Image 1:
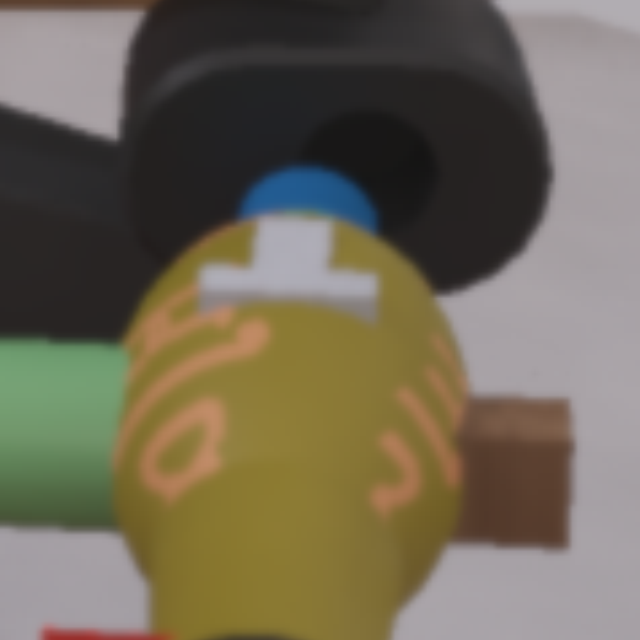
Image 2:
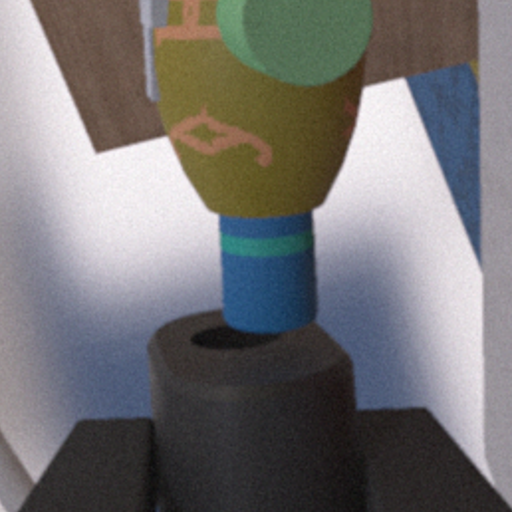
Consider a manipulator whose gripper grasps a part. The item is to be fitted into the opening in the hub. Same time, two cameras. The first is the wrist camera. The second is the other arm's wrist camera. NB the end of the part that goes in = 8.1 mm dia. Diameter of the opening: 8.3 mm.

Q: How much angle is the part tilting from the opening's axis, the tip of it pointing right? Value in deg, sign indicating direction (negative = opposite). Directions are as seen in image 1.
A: 4
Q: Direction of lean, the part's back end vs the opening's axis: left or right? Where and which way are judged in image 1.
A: Left
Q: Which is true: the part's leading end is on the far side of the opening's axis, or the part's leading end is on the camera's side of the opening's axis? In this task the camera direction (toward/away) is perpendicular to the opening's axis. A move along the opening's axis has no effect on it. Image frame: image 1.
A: Far side
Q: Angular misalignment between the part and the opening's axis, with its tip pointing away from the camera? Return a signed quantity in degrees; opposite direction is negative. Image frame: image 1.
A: 0
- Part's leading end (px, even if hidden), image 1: (307, 229)
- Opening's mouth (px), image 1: (366, 176)
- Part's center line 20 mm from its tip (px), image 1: (291, 391)
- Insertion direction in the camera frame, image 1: [0.06, -0.31, 0.95]
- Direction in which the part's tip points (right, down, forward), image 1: [0.13, -0.32, 0.94]
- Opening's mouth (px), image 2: (237, 335)
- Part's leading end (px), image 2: (271, 316)
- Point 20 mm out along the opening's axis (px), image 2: (219, 106)
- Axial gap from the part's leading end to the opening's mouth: 2.1 mm
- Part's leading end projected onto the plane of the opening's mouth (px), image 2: (273, 342)
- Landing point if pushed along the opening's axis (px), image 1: (305, 215)
